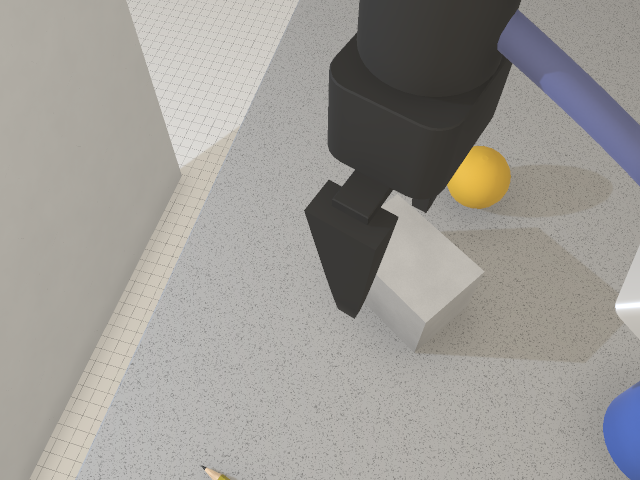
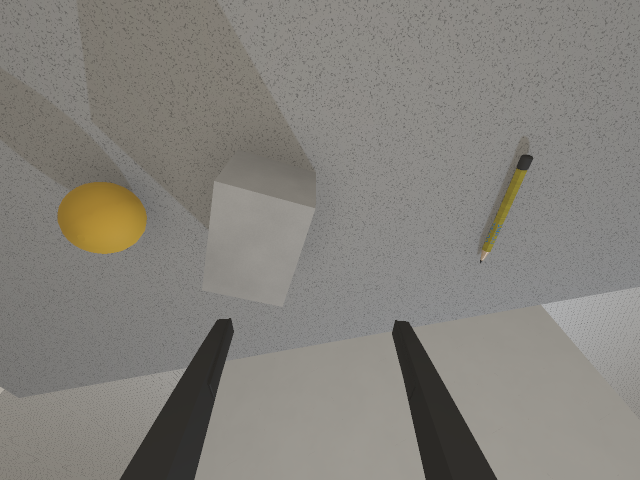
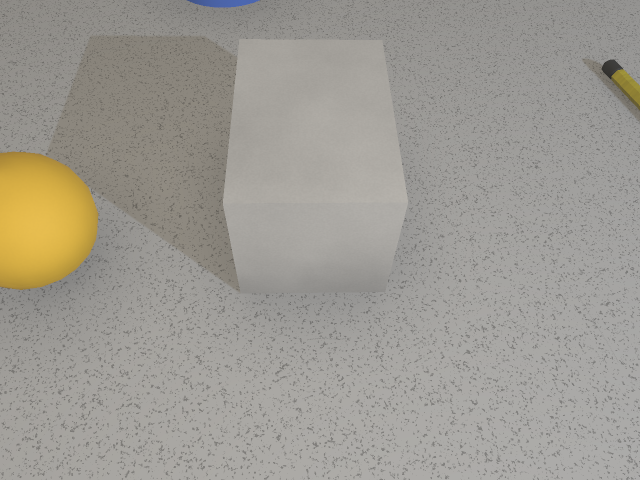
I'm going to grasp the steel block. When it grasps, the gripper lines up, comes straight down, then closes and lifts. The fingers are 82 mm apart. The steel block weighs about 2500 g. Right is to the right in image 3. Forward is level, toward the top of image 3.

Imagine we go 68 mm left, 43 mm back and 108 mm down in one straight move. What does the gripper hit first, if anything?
The steel block
